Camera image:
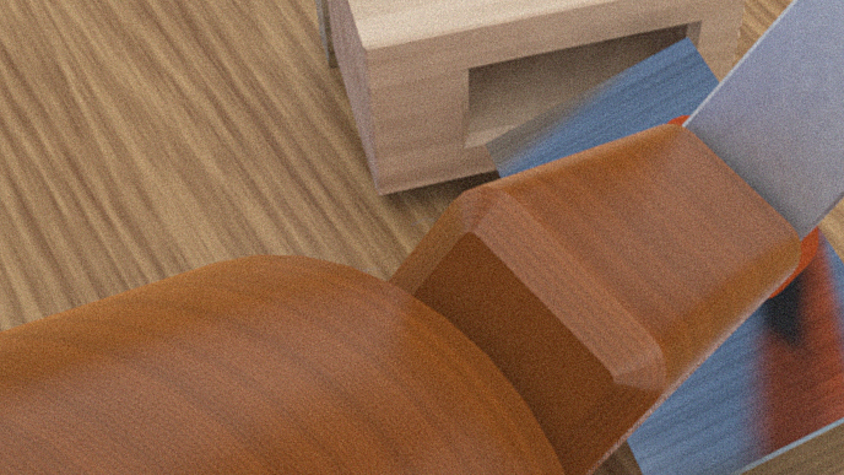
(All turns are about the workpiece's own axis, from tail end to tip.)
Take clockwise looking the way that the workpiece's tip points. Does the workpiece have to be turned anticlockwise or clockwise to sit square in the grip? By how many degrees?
30° anticlockwise
